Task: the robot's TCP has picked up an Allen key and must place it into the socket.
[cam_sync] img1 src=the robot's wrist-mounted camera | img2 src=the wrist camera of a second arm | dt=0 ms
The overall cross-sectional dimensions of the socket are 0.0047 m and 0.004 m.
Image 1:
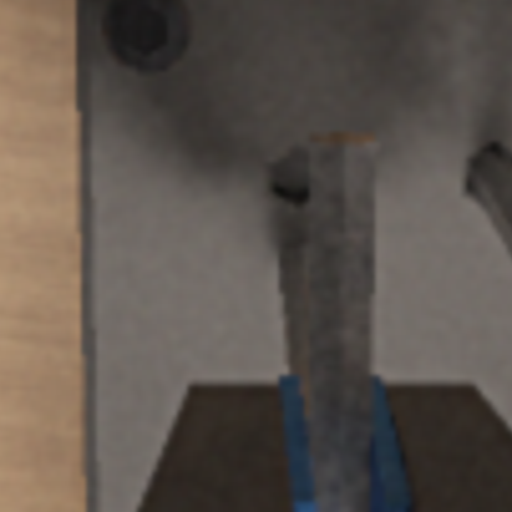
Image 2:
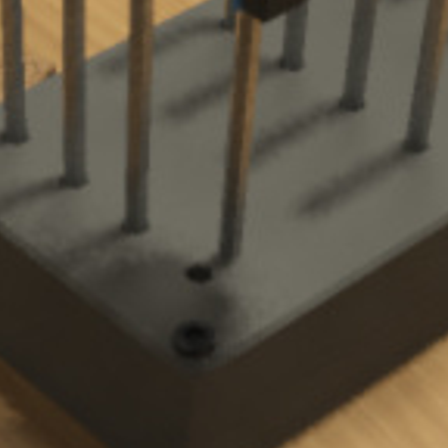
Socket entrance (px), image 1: x=298, y=179
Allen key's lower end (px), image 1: x=299, y=264
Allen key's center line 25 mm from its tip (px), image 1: x=312, y=349
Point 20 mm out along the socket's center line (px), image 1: x=313, y=238
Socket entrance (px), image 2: x=199, y=272
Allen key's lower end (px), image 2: x=229, y=252
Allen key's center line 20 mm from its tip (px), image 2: x=237, y=155
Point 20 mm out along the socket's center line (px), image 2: x=205, y=172
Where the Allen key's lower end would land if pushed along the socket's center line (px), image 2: x=228, y=253
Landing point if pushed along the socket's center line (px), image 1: x=299, y=264
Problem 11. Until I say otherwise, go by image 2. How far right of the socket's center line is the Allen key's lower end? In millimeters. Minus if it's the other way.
4.6
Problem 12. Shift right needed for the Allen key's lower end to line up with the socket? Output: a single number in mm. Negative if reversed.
-4.6
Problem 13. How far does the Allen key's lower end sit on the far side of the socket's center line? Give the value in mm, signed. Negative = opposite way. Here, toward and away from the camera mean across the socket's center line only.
5.1
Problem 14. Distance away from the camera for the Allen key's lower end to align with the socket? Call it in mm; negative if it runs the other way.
-5.1
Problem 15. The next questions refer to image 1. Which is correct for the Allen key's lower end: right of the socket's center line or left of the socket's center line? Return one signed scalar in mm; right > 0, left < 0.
0.2
